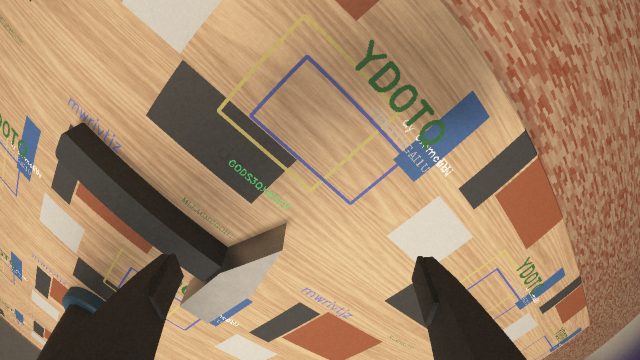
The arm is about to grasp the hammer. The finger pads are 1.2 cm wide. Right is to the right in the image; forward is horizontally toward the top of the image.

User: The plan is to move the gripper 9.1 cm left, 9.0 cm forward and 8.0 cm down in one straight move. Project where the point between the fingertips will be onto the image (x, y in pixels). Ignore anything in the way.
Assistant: (140, 28)

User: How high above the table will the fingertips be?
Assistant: 2.0 cm

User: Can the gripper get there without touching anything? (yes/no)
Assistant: yes
